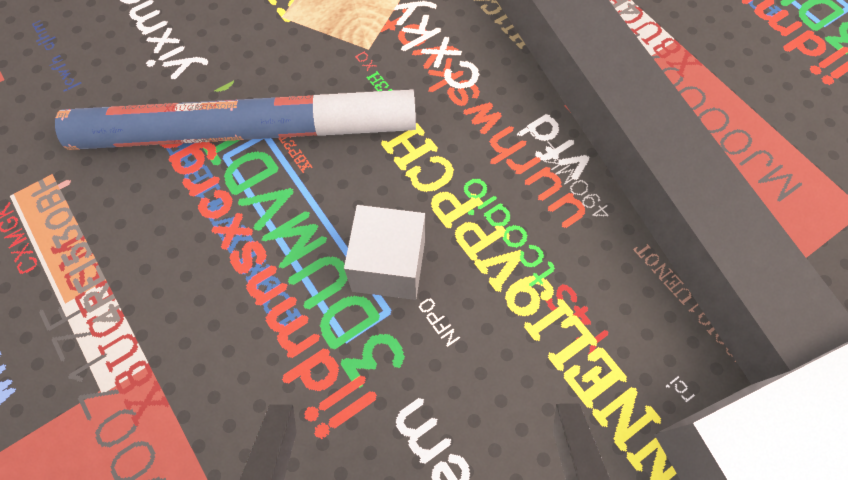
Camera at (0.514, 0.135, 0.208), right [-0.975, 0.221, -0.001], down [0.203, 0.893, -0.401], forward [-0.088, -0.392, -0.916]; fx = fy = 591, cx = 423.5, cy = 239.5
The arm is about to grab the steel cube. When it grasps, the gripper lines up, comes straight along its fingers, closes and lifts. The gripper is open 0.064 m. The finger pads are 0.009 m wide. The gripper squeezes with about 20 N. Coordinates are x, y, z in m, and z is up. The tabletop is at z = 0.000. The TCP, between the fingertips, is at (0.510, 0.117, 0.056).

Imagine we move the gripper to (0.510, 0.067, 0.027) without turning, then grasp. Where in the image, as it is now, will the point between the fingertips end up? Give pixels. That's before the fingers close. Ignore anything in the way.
(390, 274)

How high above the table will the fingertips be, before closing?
0.027 m

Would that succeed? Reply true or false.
false

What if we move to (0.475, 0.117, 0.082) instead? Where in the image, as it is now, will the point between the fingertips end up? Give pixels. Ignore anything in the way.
(584, 366)

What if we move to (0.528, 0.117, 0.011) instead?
(368, 450)
